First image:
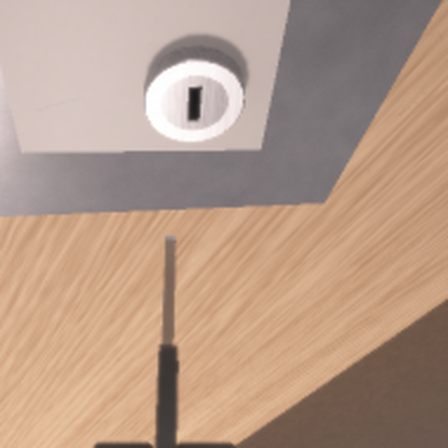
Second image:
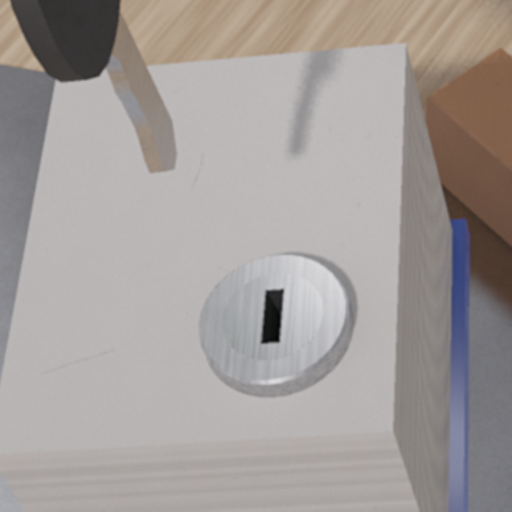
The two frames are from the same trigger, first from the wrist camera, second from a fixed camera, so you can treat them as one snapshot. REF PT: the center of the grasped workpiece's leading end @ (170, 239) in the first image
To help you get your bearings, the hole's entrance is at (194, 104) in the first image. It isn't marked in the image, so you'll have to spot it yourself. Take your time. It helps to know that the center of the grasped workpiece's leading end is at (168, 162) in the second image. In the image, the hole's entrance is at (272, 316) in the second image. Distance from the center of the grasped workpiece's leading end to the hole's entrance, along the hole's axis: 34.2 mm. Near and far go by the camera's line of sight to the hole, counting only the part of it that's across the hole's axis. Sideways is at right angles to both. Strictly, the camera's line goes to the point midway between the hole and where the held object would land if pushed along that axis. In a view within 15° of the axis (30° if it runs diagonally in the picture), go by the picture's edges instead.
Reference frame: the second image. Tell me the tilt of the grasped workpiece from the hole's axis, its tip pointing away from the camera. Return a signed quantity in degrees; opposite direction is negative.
-0.9
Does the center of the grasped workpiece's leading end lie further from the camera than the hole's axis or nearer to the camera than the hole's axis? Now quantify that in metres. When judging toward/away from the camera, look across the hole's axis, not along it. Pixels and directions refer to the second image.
Further, 0.0026 m
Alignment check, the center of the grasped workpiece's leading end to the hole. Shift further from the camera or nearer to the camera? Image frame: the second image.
Nearer
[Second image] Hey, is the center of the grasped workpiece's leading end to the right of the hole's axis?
No
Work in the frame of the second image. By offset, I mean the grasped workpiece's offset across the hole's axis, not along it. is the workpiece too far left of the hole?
yes
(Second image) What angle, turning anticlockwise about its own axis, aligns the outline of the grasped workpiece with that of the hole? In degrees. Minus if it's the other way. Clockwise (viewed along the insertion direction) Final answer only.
0.9
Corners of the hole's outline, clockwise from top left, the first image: (188, 86), (202, 86), (199, 120), (186, 121)
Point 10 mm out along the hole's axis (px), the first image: (196, 141)
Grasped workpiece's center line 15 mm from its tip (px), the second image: (130, 84)
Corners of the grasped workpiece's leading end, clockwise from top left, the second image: (162, 155), (177, 153), (174, 169), (159, 170)
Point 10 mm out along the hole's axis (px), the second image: (256, 274)
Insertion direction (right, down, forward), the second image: [0.17, 0.63, 0.76]
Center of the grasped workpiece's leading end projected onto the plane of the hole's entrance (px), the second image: (233, 315)
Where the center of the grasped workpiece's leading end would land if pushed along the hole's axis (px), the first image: (167, 102)
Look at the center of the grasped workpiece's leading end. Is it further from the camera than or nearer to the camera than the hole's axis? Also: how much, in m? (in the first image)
Nearer, 0.0008 m
